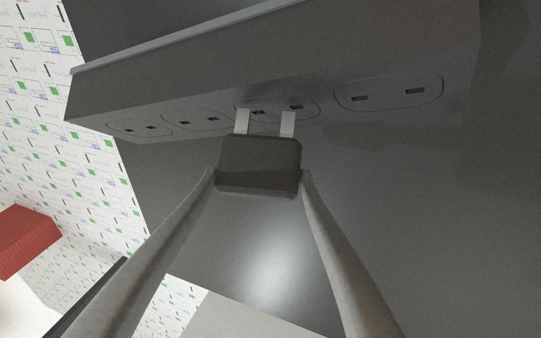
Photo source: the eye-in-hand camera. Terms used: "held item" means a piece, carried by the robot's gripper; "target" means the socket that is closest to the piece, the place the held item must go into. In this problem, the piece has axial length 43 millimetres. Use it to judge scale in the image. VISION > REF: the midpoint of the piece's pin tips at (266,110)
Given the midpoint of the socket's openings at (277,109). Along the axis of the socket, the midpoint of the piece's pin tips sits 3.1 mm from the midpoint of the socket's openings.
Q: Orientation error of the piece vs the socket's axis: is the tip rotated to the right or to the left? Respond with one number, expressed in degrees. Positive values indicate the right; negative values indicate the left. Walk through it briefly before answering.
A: Tip at (266,110)
30 mm back along its center line: (259,170)
If it were straight, that would be at (262,170)
The difference has a component of 2.8 px to the left
At about 2.14 px/mm, that's 2.8 / 2.14 = 1.3 mm
Its back end leans asin(1.3 / 30) = 2° that way, so its tip points to the right
Answer: 2
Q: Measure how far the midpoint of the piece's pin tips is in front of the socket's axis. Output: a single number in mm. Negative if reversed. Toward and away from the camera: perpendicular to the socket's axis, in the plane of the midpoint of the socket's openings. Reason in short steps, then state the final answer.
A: Tip at (266,110), socket at (277,109)
Gap along the axis ≈ 3.1 mm
Pushed straight in, it lands at (267,104)
Its miss has a component of 4.6 px toward the viewer
Scale that way ≈ 0.78 px/mm
Offset = 4.6 / 0.78 = 5.9 mm
Answer: 5.9
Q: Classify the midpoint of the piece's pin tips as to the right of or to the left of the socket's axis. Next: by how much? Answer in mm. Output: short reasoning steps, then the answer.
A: Tip at (266,110), socket at (277,109)
Gap along the axis ≈ 3.1 mm
Pushed straight in, it lands at (267,104)
Its miss has a component of 10.3 px to the left
Scale that way ≈ 2.0 px/mm
Offset = 10.3 / 2.0 = 5.2 mm
Answer: left, 5.2 mm
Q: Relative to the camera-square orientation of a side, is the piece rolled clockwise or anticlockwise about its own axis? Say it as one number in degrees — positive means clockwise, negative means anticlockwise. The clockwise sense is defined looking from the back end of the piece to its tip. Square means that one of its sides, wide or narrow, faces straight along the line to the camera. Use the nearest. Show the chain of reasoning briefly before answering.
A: Across its tip, its midline runs from (238,108) to (295,112)
Square to the camera, that would run from (237,106) to (295,114)
So it's rolled about 9° anticlockwise
Answer: -9
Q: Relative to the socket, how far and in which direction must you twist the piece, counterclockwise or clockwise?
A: Twist it 23° counterclockwise.
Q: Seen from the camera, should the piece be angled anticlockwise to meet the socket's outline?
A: Yes
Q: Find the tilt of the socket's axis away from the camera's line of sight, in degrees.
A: 68°
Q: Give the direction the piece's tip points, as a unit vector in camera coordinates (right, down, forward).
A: [0.11, -0.97, 0.22]
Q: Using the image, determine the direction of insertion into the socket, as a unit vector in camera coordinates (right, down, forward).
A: [0.07, -0.98, 0.19]
